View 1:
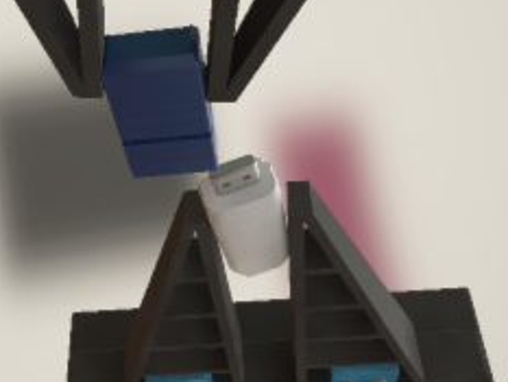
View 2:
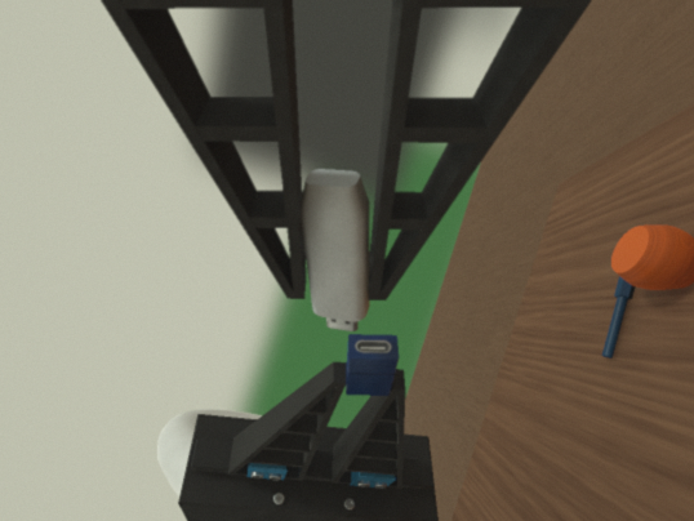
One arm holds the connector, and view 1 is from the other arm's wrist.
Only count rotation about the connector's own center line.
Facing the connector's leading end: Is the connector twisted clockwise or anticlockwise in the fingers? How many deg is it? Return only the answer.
Anticlockwise, 14°

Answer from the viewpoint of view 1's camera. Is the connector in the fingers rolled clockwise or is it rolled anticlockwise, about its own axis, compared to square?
Anticlockwise
